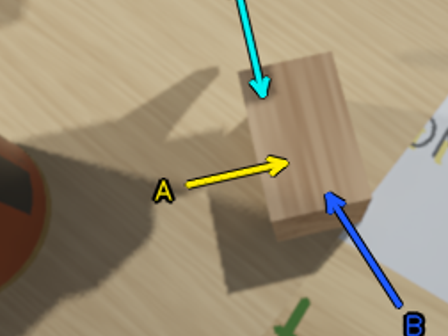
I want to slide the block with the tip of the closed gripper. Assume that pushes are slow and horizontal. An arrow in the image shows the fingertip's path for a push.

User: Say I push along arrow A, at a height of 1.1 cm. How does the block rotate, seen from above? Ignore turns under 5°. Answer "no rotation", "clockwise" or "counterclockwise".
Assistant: no rotation
